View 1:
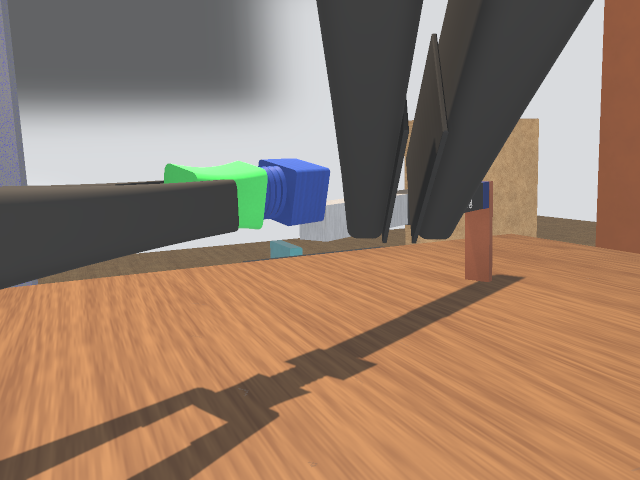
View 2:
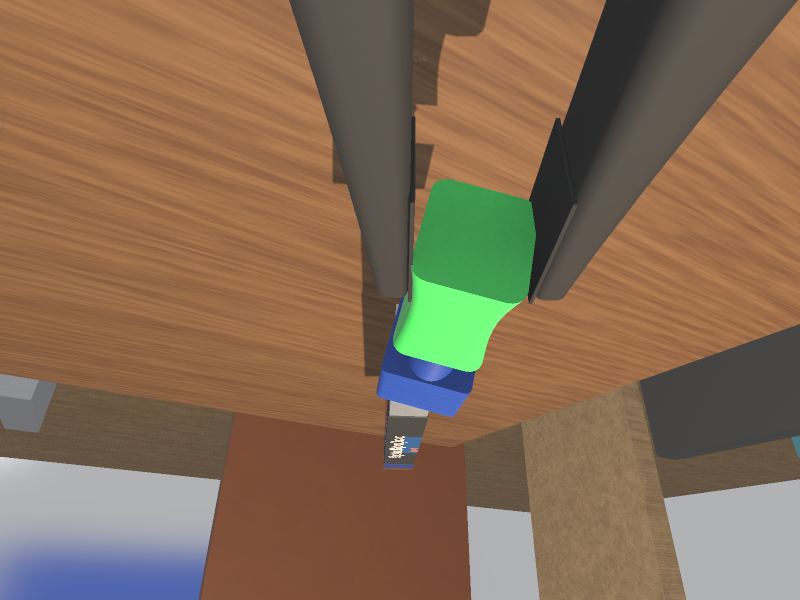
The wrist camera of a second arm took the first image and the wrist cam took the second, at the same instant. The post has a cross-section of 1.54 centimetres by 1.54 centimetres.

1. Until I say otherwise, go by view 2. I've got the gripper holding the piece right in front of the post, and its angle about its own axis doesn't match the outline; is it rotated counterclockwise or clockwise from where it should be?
It's rotated 13° clockwise from where it should be.

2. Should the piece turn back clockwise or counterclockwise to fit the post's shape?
counterclockwise

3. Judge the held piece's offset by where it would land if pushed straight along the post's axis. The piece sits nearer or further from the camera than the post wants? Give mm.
Nearer, 14 mm.

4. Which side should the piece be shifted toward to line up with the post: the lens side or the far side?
the far side

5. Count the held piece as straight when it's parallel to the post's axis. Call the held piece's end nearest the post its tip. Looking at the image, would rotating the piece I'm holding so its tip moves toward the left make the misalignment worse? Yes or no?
Yes

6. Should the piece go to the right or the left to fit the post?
It should go to the left.

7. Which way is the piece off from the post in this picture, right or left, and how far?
Right, 3 mm

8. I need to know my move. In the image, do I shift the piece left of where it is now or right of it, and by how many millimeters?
Left of it, 3 mm

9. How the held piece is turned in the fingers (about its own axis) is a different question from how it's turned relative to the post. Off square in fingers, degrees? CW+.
+13°

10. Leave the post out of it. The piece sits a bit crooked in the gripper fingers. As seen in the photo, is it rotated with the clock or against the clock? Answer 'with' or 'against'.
with
